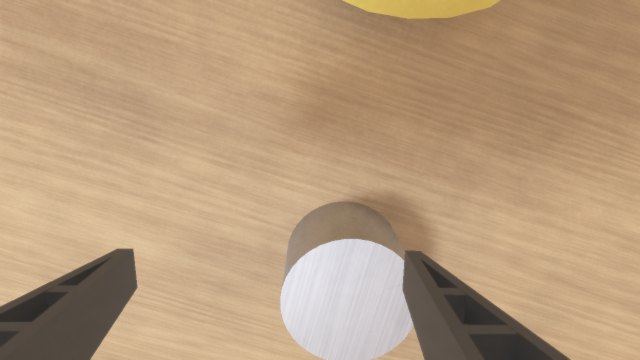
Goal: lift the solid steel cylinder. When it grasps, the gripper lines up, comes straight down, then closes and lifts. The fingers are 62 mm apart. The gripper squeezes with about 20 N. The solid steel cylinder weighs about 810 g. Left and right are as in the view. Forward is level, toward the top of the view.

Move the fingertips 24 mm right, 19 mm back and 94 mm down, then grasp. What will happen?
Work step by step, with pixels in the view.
Open fingertips: (276, 210) and (415, 211)
Their height above the table: 12 mm
Way in: clear.
The fingers overlap it by 33 mm from their tips.
They meet a corner or a slope.
That's too steep for friction to hold.
Answer: It slips out as the fingers close.
